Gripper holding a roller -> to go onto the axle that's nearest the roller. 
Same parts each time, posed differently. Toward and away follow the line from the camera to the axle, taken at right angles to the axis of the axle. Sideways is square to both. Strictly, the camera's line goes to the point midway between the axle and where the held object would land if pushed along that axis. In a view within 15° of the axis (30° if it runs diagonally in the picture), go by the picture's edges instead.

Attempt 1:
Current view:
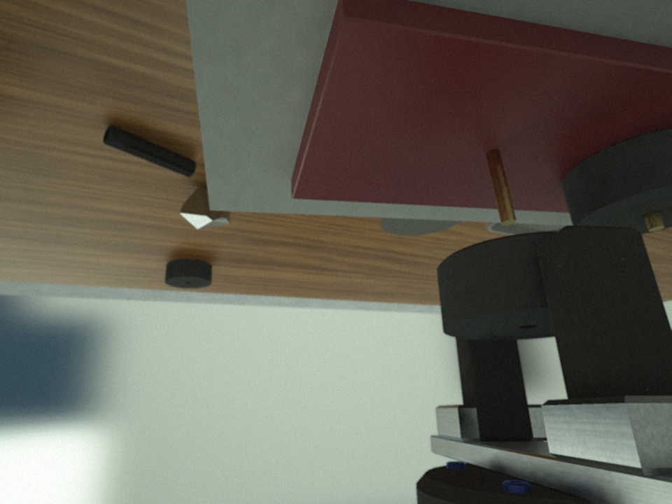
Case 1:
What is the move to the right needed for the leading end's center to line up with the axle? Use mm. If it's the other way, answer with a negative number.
0
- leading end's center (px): (516, 262)
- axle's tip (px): (508, 222)
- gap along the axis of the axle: 12 mm

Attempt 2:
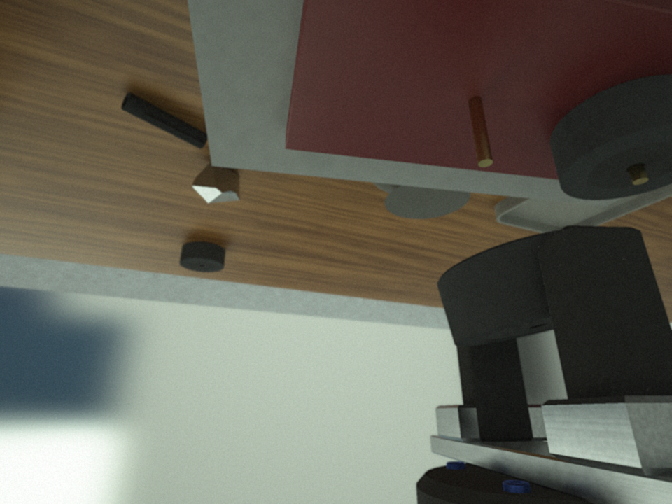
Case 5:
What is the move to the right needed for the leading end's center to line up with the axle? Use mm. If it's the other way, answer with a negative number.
-3
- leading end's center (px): (513, 263)
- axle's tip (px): (485, 163)
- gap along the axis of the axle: 30 mm

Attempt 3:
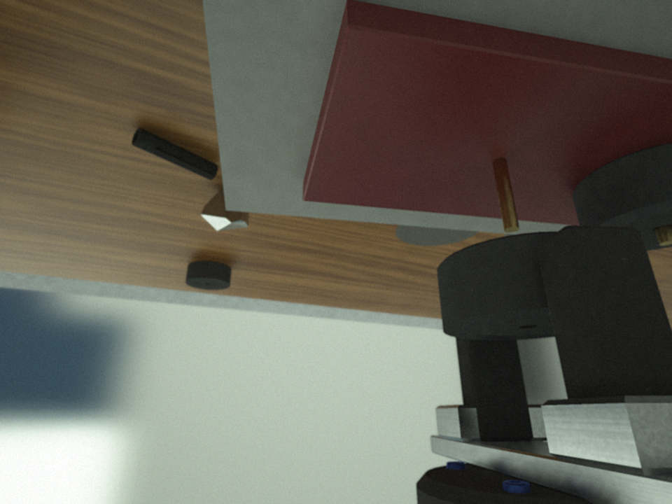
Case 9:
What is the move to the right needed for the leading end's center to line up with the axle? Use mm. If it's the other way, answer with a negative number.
0
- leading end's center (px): (516, 262)
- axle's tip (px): (511, 229)
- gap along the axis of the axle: 10 mm

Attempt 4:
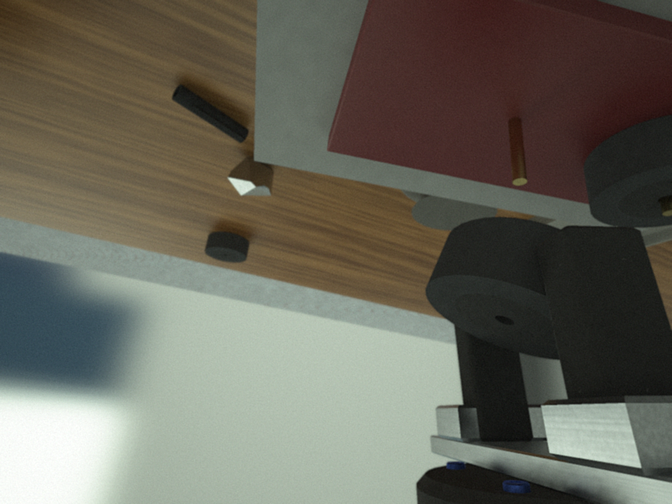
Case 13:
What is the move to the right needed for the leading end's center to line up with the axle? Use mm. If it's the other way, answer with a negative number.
1
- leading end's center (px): (523, 263)
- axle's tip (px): (519, 181)
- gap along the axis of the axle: 28 mm

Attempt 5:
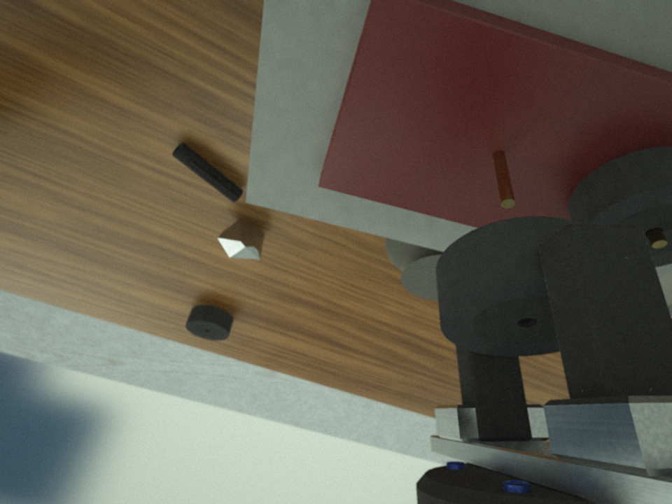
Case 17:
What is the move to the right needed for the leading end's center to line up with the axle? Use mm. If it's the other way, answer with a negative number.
1
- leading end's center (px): (514, 265)
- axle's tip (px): (508, 203)
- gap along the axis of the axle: 22 mm

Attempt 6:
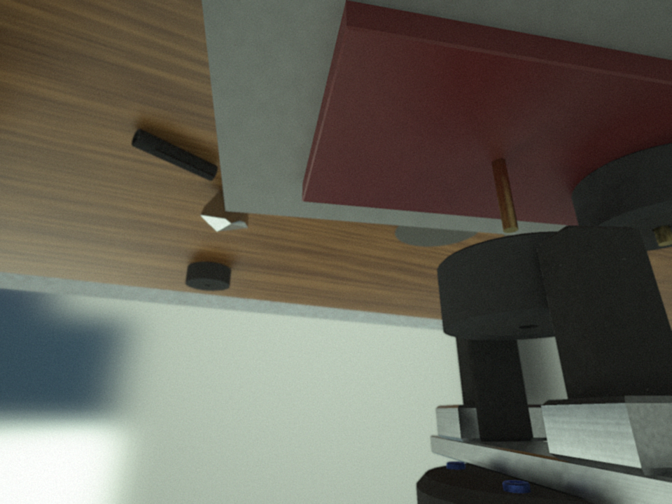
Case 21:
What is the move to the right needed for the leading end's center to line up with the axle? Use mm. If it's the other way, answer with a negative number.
0
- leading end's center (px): (516, 262)
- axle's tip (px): (510, 230)
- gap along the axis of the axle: 10 mm

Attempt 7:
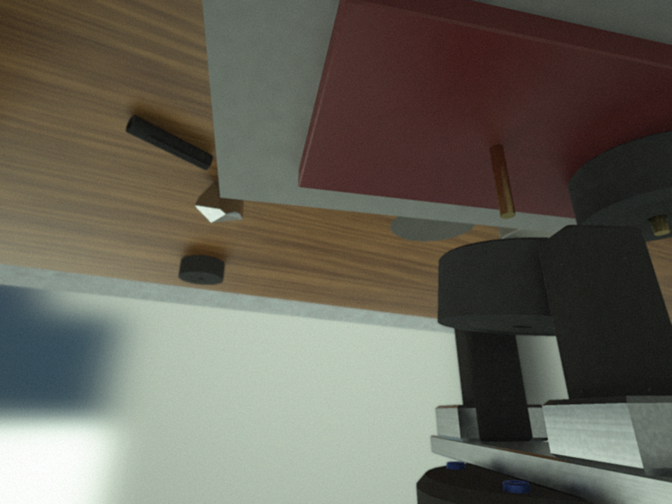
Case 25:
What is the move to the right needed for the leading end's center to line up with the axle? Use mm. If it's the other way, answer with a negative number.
-1
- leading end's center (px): (519, 261)
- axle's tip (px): (507, 215)
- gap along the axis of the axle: 14 mm

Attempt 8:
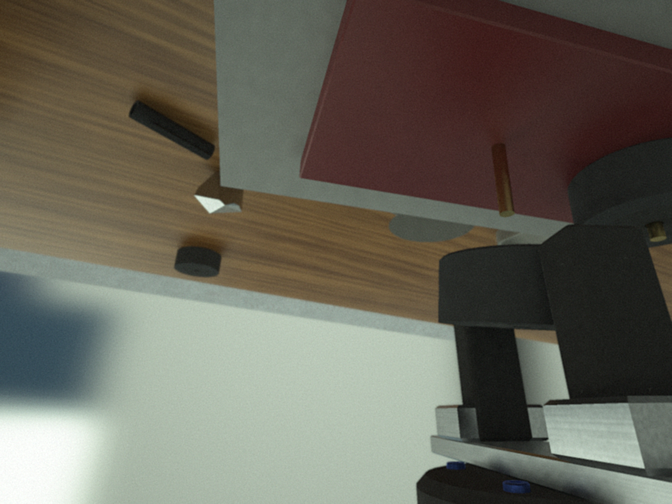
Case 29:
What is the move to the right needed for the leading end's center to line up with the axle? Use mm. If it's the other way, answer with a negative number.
-2
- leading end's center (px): (520, 260)
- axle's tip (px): (506, 214)
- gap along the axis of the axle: 14 mm
